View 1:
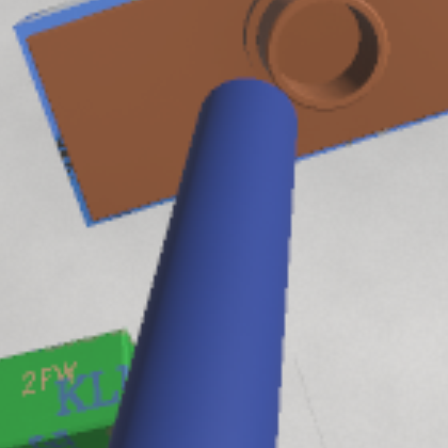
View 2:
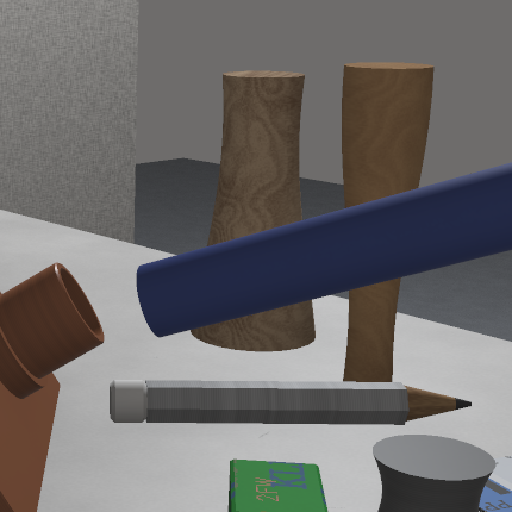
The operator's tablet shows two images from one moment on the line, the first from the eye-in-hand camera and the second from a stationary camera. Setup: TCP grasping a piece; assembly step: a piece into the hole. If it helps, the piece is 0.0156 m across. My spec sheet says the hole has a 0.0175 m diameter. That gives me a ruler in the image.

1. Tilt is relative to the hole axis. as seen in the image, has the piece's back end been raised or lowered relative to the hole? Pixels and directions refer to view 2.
it's been lowered.
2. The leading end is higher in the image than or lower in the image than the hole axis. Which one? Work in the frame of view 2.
Lower
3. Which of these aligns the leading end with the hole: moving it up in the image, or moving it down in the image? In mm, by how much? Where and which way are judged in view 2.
Up, 7 mm
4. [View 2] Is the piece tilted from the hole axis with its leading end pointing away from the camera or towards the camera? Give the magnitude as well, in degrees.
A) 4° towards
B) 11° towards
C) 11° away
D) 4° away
C
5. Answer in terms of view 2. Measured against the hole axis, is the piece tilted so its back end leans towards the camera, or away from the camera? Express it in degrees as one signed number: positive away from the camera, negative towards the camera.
-11
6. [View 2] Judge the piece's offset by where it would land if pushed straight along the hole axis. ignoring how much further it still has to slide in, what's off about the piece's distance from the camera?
it's too close
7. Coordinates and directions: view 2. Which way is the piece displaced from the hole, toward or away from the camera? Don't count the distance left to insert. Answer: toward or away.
toward
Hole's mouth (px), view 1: (327, 51)
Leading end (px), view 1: (247, 122)
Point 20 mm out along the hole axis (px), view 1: (351, 72)
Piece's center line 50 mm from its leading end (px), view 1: (211, 340)
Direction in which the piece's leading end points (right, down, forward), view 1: [0.19, -0.45, 0.87]
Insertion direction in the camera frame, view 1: [0.04, -0.20, 0.98]
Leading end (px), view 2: (151, 300)
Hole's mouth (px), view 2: (80, 302)
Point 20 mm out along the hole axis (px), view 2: (158, 257)
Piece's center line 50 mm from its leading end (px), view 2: (394, 237)
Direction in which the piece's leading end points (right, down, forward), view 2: [-0.88, 0.26, 0.40]
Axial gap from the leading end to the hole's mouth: 16 mm
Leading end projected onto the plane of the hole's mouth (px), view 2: (86, 337)
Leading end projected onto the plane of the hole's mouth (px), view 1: (239, 101)
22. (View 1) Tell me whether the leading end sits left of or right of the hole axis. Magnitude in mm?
Left, 15 mm
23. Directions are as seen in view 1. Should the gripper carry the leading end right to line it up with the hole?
Yes
